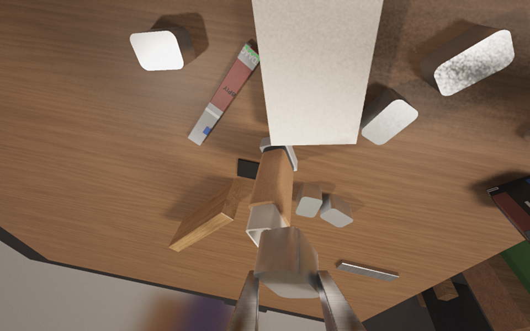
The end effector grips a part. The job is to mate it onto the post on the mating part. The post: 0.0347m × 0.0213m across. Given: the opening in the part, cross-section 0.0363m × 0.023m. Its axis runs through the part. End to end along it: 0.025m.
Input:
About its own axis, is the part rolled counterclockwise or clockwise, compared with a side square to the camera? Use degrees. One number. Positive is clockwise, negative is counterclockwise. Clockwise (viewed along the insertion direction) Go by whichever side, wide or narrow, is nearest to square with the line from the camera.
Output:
-26

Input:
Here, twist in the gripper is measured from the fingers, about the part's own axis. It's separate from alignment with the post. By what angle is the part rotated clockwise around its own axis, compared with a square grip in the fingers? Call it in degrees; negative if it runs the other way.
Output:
-29

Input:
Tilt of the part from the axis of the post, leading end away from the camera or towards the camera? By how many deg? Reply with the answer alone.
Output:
towards, 1 deg

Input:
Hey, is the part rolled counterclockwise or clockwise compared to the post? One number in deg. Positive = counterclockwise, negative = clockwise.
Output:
7

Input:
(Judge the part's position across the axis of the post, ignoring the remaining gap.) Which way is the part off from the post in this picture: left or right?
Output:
right

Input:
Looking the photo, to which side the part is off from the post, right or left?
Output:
Right

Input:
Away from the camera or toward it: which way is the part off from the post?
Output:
toward

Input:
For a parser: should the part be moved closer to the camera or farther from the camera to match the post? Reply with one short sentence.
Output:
It should be moved farther from the camera.

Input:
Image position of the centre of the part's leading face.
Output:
[289, 244]

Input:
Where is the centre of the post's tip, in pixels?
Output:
[265, 241]

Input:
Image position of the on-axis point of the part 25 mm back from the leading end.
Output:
[287, 284]

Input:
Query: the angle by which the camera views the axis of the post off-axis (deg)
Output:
62 deg

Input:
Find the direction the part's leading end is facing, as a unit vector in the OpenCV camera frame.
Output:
[0.15, -0.66, 0.74]

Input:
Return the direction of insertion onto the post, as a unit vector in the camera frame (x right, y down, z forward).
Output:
[0.15, -0.65, 0.74]

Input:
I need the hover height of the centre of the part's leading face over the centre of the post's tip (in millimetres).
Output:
9.6 mm

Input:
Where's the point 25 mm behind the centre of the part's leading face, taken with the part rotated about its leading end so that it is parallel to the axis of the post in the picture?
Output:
[287, 284]

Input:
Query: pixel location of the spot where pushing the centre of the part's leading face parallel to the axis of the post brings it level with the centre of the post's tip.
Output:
[290, 231]
